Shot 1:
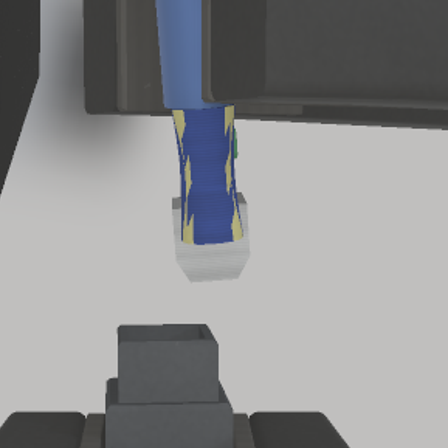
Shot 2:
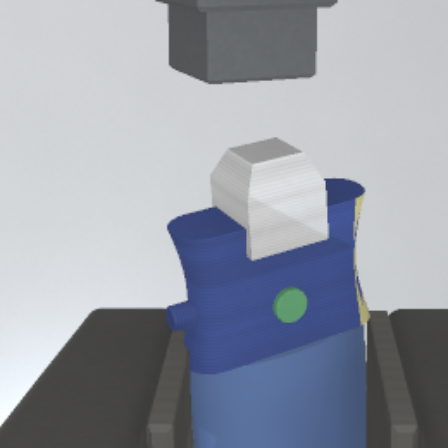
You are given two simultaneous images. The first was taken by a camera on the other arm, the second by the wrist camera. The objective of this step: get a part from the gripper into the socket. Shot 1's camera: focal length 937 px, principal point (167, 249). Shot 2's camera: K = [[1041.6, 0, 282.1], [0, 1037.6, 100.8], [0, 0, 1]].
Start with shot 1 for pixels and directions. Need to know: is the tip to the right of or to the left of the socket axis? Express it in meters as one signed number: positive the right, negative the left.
0.0057

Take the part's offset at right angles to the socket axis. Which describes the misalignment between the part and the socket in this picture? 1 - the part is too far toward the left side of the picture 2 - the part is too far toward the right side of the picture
2

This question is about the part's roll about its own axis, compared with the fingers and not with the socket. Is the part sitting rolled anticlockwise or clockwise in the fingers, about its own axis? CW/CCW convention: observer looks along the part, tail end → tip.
Clockwise

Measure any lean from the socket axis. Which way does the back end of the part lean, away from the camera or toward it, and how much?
Toward the camera, 7 degrees.

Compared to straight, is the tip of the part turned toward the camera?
No

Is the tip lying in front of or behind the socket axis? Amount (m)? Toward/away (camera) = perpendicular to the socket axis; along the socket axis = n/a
0.0003 m behind

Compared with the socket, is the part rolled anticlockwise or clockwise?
Clockwise

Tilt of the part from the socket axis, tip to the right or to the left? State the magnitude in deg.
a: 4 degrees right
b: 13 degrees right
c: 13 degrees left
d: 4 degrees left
a

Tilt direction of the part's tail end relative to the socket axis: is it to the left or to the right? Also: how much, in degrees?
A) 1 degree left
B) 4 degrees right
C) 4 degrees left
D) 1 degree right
C
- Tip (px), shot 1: (213, 275)
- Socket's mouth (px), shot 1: (165, 332)
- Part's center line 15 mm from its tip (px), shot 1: (204, 149)
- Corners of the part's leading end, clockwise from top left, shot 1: (189, 271), (234, 268), (237, 278), (190, 282)
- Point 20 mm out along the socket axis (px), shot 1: (164, 164)
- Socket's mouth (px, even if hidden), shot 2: (240, 73)
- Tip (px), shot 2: (264, 150)
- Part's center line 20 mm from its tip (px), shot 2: (277, 332)
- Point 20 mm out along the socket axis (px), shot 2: (241, 261)
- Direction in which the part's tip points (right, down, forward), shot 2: [-0.06, -0.95, -0.29]
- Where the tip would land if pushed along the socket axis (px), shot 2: (264, 81)
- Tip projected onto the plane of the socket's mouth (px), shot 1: (213, 331)
